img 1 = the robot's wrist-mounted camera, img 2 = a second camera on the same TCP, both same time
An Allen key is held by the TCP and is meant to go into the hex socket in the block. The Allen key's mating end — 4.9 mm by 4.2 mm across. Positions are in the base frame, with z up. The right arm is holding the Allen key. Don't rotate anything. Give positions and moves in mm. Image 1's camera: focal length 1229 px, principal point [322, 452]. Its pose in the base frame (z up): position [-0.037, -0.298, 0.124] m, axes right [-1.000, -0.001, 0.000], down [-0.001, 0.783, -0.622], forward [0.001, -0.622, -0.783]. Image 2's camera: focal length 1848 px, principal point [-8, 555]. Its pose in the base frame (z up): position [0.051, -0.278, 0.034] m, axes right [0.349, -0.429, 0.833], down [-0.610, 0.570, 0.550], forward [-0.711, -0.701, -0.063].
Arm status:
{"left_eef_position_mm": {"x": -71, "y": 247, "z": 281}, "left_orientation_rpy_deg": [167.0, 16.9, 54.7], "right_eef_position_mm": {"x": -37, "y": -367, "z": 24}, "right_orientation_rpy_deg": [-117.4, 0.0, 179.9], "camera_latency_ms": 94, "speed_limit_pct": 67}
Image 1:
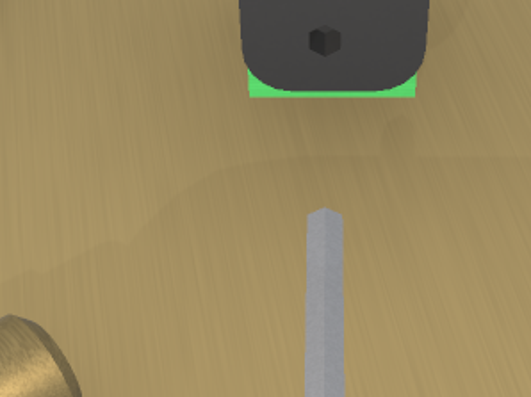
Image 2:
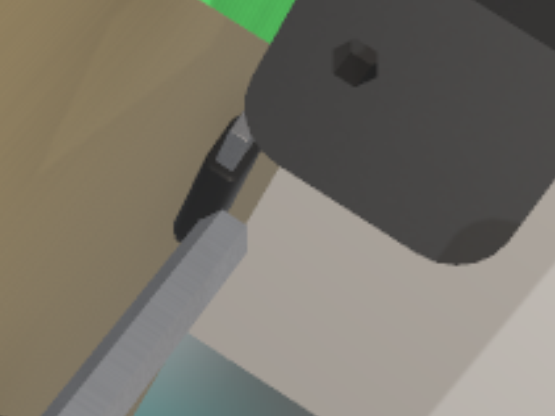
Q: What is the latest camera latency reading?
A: 94 ms
